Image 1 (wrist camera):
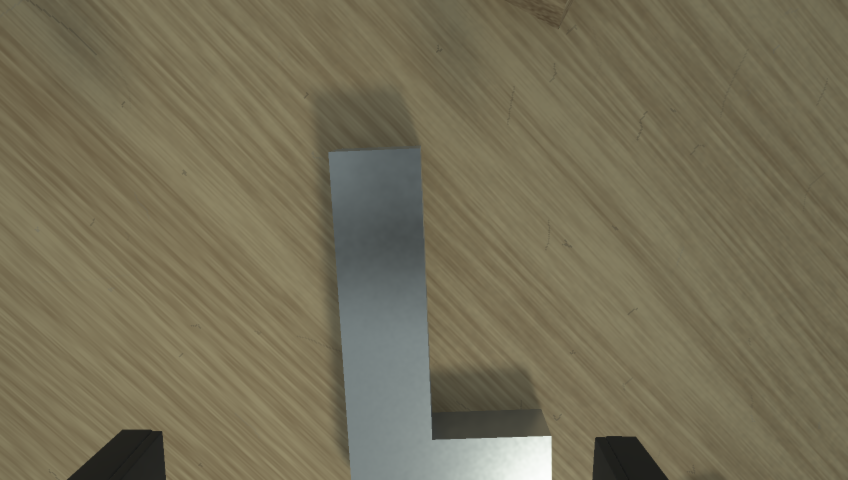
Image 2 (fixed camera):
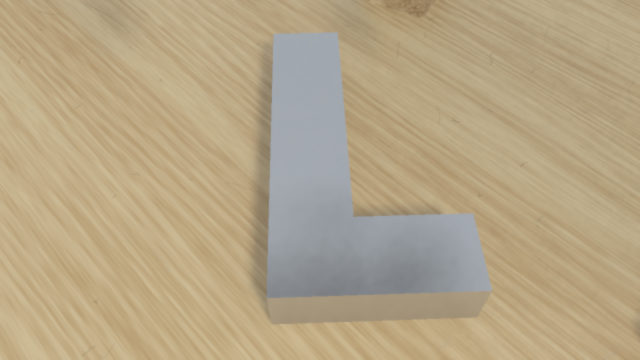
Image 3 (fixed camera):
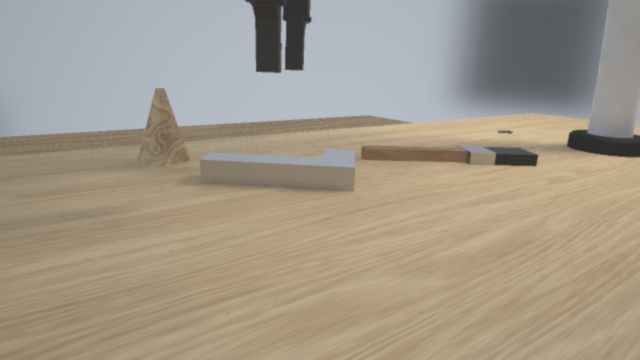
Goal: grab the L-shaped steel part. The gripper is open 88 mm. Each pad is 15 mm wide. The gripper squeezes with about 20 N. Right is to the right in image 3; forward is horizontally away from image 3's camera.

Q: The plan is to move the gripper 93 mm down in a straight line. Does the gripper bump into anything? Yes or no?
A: Yes
